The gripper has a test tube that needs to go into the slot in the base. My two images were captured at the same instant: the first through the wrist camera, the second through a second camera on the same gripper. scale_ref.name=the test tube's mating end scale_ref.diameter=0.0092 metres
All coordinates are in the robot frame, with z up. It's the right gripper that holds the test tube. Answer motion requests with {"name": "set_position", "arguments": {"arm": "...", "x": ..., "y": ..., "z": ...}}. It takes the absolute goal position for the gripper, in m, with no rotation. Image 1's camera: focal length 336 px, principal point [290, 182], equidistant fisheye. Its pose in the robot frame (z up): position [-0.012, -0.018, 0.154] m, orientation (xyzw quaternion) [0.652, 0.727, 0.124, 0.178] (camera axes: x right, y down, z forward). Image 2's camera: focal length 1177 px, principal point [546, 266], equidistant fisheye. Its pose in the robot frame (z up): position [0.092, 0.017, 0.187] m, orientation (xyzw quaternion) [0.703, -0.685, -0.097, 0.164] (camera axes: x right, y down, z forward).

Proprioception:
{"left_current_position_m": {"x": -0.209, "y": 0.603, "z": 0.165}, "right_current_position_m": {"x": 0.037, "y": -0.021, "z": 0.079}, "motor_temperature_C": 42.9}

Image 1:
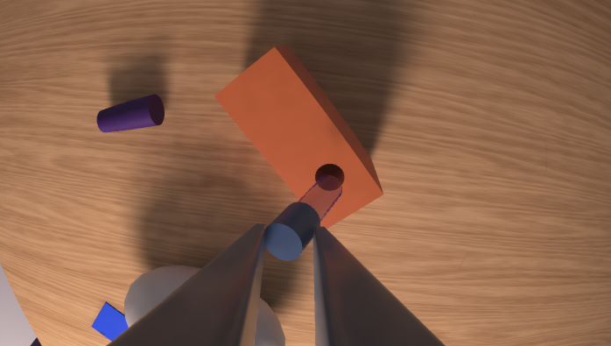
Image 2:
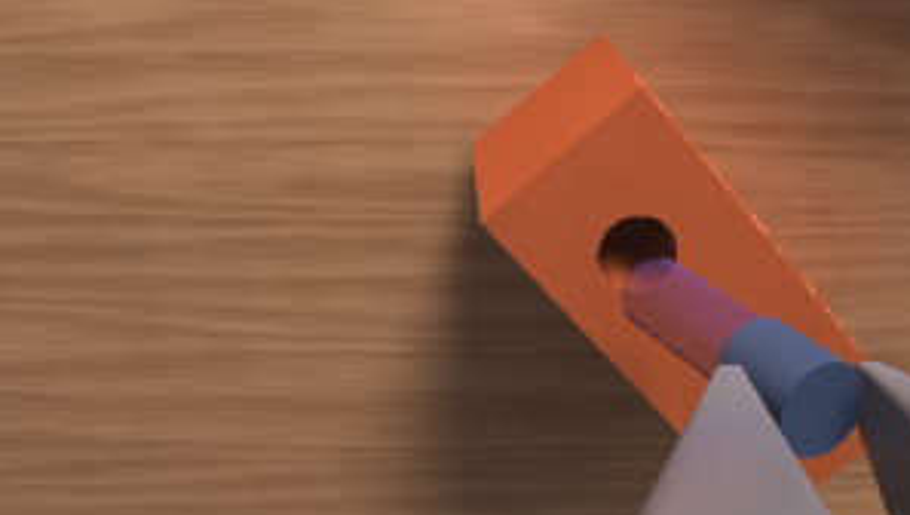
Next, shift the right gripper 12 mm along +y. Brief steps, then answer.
Now at {"x": 0.037, "y": -0.021, "z": 0.079}
Move by {"x": 0.000, "y": 0.012, "z": 0.000}
x: 0.037 + 0.000 = 0.037
y: -0.021 + 0.012 = -0.009
z: 0.079 + 0.000 = 0.079
Final answer: {"name": "set_position", "arguments": {"arm": "right", "x": 0.037, "y": -0.009, "z": 0.079}}
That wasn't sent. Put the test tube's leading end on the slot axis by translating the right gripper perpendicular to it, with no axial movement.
{"name": "set_position", "arguments": {"arm": "right", "x": 0.038, "y": -0.021, "z": 0.079}}
